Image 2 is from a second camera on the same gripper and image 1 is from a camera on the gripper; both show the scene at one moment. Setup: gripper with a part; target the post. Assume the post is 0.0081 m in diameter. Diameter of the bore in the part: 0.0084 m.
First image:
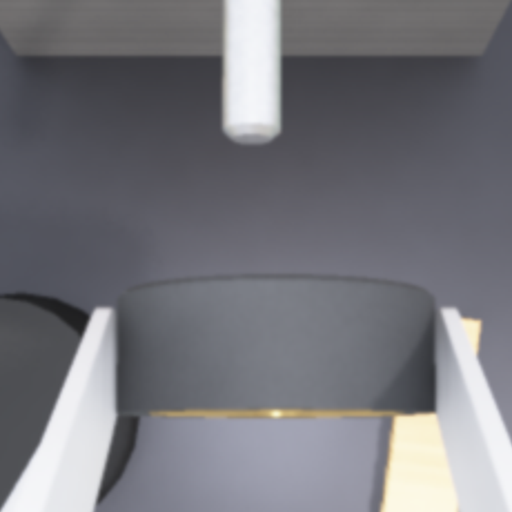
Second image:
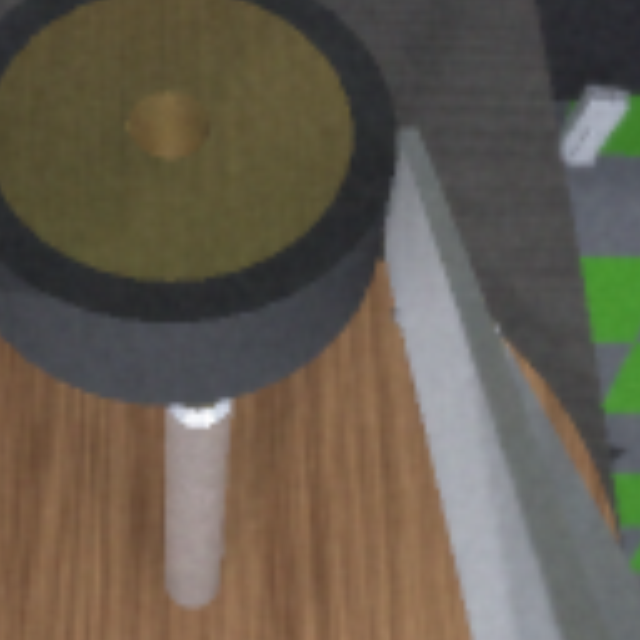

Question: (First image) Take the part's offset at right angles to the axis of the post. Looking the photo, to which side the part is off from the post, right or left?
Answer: Right
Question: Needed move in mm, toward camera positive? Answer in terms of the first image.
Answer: 9.5 mm
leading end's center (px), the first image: (275, 296)
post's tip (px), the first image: (251, 138)
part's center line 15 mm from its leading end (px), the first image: (276, 398)
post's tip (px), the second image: (198, 390)
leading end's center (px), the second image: (169, 221)
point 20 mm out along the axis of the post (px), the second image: (201, 301)
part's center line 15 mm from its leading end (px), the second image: (169, 138)
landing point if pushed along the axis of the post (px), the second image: (169, 320)
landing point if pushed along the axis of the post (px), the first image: (275, 155)
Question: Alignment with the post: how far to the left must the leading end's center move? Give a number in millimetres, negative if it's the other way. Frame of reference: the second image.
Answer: -3.6
